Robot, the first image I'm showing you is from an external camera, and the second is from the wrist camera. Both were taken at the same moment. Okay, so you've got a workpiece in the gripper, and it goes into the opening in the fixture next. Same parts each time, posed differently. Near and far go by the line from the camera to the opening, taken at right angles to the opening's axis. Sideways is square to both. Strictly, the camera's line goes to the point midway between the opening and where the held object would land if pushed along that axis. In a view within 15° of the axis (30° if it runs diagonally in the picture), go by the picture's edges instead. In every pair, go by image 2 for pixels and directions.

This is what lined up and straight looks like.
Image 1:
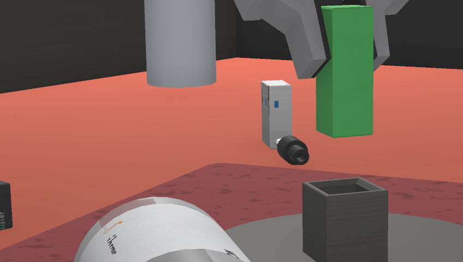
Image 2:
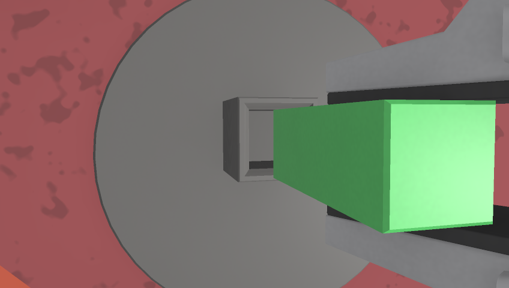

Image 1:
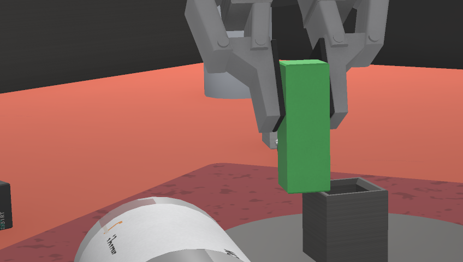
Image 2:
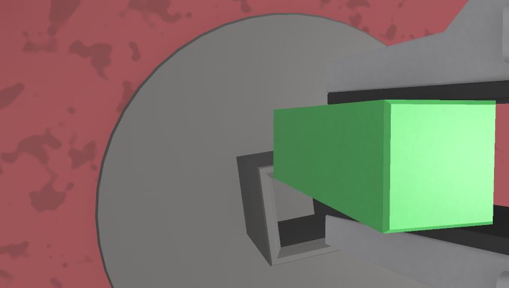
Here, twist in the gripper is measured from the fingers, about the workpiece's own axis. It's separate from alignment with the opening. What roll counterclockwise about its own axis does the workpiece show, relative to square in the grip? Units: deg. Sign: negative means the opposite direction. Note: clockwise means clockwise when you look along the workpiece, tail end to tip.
0
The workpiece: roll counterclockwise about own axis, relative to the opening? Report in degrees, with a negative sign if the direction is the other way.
-8
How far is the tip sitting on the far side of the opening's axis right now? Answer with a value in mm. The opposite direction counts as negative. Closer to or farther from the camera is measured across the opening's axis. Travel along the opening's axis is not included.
-8.9
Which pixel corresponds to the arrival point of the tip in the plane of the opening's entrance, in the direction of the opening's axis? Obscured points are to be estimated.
(303, 143)
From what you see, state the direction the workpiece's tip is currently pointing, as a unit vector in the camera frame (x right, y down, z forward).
[-0.24, -0.04, 0.97]
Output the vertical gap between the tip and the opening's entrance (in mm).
0.7 mm

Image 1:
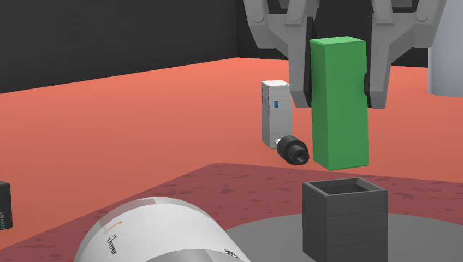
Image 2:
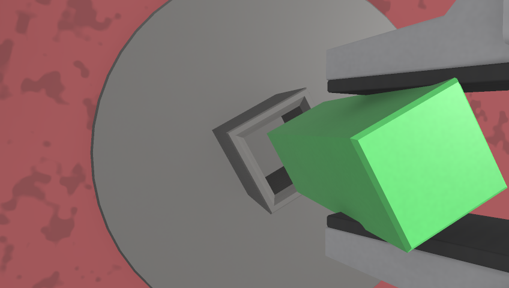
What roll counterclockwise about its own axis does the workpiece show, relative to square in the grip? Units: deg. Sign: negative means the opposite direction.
+28
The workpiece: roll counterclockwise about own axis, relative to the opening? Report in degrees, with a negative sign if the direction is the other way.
-1
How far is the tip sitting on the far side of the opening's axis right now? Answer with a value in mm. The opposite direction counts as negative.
+2.3
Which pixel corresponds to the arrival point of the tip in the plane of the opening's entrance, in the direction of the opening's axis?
(298, 144)
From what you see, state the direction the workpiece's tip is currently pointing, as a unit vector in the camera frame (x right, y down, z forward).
[-0.18, -0.02, 0.98]
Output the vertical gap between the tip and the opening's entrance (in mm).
8.7 mm
